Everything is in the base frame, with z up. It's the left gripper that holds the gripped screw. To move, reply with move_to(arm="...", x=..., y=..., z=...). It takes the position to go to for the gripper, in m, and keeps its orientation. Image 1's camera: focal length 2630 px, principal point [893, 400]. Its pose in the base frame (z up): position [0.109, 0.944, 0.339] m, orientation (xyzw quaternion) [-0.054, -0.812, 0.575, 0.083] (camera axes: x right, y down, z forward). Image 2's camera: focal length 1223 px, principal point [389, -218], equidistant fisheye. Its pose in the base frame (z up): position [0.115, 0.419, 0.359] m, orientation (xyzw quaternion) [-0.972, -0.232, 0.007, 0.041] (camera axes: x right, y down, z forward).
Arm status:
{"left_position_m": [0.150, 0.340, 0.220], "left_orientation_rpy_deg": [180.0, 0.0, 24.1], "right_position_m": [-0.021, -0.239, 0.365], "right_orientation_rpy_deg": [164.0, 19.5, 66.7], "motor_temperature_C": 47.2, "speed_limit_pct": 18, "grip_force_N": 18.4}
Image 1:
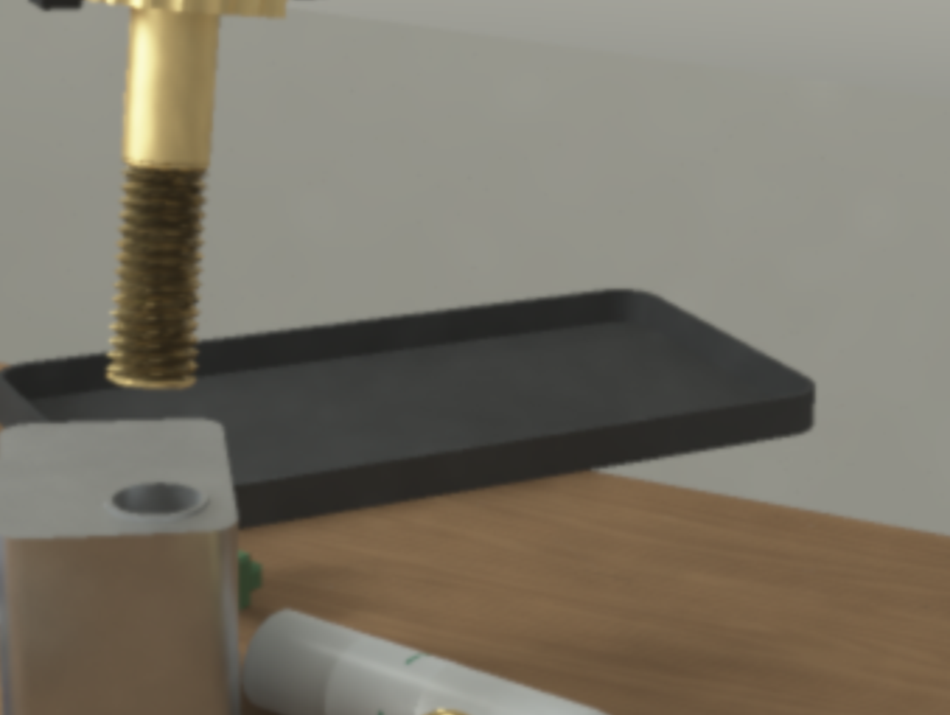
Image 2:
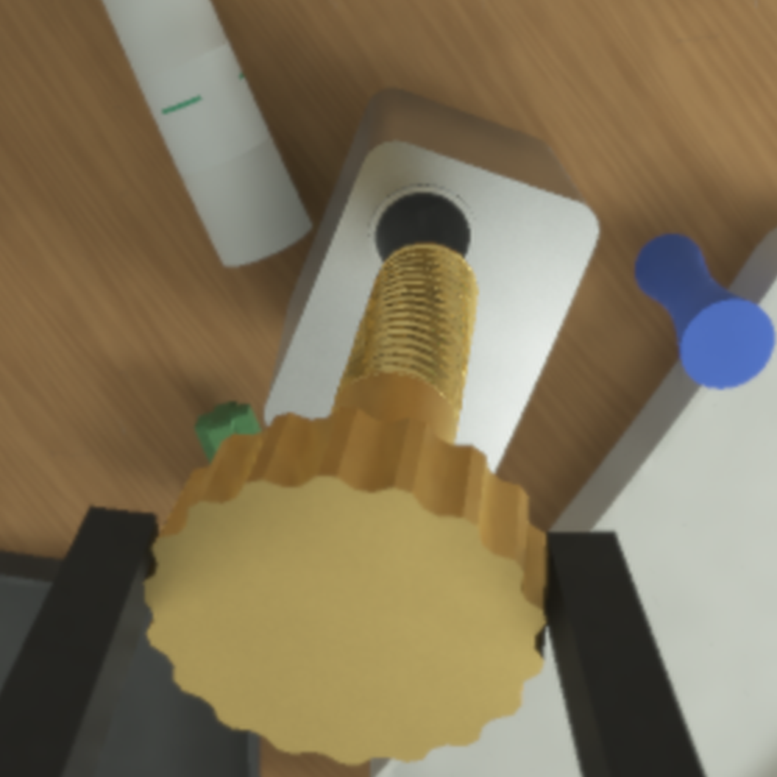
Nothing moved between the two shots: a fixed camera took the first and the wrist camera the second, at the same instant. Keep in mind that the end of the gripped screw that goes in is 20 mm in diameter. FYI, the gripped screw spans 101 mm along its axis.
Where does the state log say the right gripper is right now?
[-0.021, -0.239, 0.365]
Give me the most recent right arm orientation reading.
[164.0, 19.5, 66.7]
